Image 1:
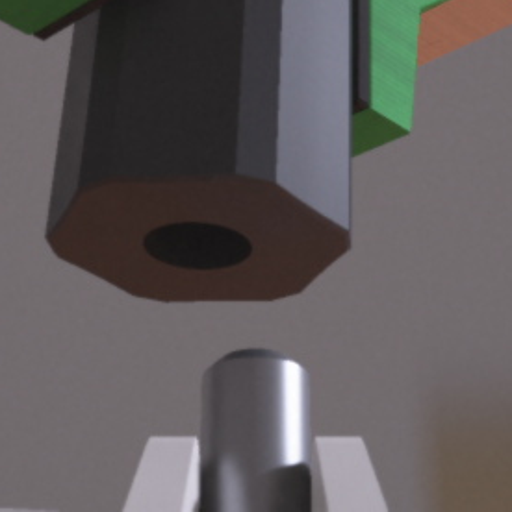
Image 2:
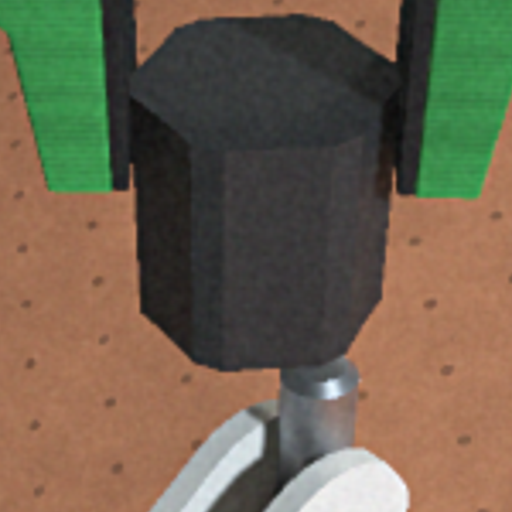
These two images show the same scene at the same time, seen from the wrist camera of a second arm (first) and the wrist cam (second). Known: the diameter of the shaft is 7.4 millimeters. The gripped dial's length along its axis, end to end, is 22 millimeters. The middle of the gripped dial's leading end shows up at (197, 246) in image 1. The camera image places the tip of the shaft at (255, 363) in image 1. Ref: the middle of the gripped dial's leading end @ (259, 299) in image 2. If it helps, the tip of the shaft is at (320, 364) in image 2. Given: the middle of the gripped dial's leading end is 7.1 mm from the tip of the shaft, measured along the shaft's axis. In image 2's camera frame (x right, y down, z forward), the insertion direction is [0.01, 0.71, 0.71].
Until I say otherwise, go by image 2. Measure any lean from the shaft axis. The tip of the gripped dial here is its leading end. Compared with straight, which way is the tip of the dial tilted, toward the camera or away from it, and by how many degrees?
Away from the camera, 3°

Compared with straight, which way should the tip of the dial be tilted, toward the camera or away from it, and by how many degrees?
Toward the camera, 3°

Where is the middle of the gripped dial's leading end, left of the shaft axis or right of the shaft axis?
left

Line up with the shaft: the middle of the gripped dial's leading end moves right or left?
right

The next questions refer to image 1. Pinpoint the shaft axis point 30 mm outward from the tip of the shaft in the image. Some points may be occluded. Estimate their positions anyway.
(255, 21)

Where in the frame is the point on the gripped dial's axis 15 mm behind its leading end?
(209, 68)

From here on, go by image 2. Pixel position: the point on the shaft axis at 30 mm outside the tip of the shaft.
(337, 59)

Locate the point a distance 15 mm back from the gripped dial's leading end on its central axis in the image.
(263, 153)

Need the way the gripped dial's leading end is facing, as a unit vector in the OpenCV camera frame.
[0.01, 0.67, 0.74]

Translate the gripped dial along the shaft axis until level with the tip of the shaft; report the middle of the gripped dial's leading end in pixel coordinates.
(258, 362)

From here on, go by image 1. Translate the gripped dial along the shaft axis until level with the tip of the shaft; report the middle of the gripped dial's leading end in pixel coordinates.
(194, 339)

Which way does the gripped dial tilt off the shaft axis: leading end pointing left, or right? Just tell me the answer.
left

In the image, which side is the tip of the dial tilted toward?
Left
